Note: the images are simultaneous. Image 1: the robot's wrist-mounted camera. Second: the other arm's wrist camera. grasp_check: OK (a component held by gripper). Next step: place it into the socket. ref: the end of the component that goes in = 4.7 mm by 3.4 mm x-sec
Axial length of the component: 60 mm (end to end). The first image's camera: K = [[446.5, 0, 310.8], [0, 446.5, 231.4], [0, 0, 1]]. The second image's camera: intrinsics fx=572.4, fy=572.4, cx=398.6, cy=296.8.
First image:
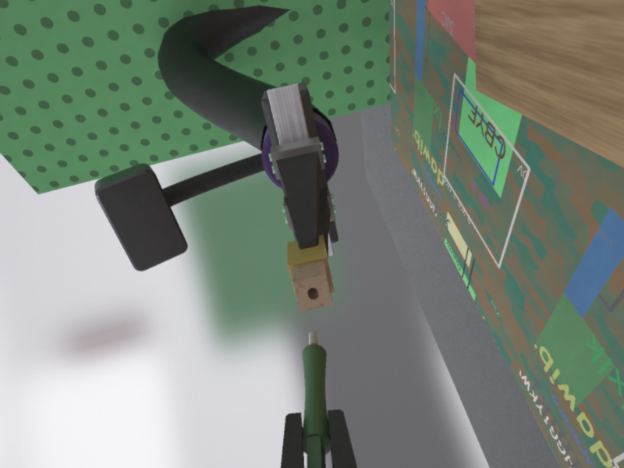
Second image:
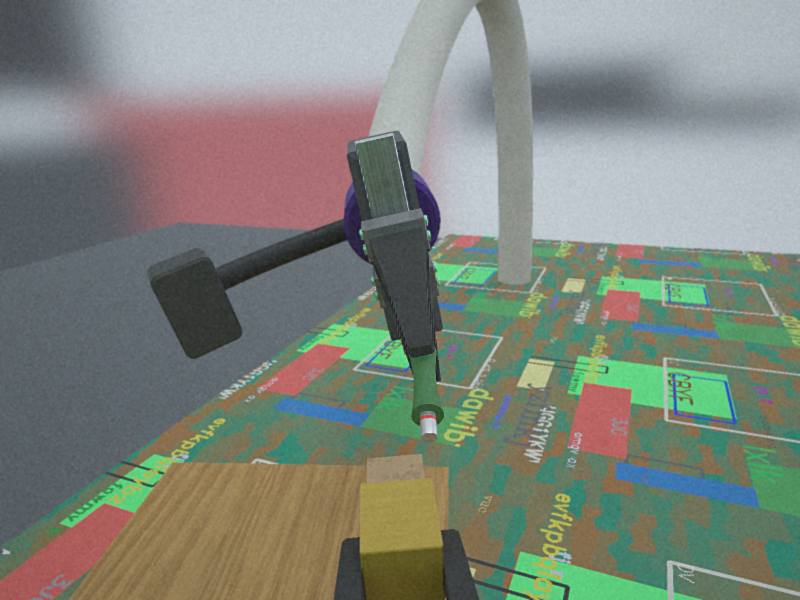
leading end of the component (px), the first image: (313, 335)
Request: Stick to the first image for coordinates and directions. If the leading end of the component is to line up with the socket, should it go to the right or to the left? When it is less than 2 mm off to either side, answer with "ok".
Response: ok
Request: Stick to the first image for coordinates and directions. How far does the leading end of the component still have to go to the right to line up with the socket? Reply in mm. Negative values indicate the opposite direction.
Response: 1.2
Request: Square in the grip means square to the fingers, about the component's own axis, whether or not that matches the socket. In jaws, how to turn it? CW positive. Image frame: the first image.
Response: +8°
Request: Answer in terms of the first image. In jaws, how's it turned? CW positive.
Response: -8°
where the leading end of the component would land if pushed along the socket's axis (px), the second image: (434, 465)
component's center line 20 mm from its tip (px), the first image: (314, 377)
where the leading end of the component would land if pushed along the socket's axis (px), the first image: (312, 316)
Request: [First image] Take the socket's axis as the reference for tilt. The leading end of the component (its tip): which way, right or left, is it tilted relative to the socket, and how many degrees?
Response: Right, 3°
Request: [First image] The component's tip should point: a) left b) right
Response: a
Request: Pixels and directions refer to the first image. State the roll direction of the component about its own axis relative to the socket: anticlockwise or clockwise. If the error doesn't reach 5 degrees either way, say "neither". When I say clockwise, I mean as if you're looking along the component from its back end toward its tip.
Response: neither
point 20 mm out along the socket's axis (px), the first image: (316, 325)
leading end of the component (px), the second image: (429, 437)
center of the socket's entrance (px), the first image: (313, 293)
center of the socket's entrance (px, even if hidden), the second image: (395, 476)
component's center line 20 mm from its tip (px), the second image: (425, 394)
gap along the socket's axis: 11.7 mm
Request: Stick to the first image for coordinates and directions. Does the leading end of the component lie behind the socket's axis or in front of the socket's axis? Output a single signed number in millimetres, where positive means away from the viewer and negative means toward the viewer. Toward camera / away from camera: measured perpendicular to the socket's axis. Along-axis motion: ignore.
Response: 10.3
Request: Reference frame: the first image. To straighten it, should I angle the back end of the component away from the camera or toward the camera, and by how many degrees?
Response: Toward the camera, 3 degrees
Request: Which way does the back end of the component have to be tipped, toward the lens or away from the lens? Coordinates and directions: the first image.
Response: Toward the lens
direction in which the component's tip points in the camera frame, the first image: [-0.01, -0.47, 0.88]
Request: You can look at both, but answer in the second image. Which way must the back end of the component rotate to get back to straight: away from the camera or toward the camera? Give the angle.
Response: Away from the camera, 3°
